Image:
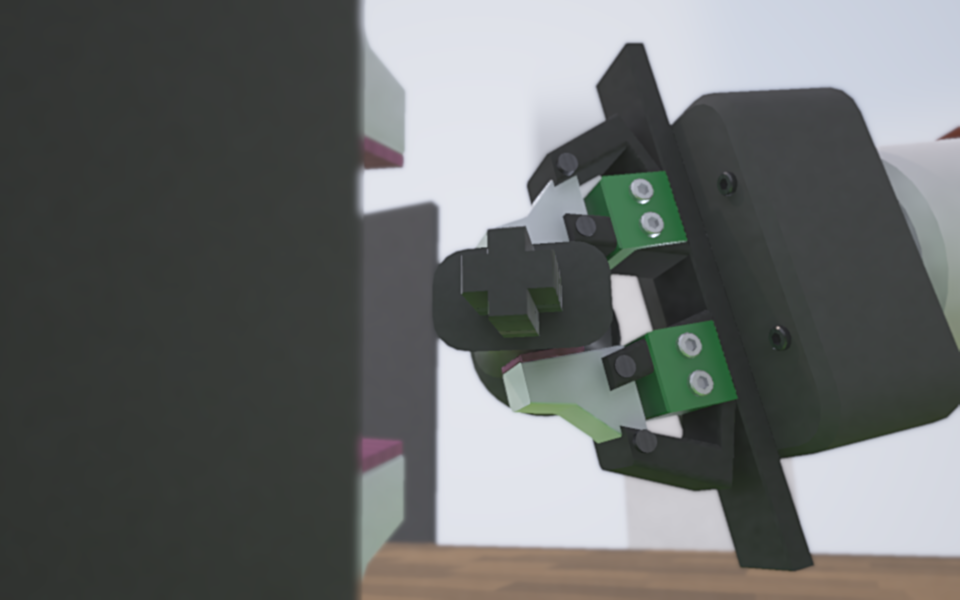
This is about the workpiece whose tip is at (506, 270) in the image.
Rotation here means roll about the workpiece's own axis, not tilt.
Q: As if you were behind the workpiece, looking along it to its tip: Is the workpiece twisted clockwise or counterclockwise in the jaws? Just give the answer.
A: Counterclockwise
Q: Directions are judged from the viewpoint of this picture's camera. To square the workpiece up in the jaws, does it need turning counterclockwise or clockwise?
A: Counterclockwise
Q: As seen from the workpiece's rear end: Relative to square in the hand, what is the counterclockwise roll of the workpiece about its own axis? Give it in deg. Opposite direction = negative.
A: 12
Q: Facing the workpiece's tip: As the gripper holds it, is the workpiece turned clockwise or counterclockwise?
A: Clockwise
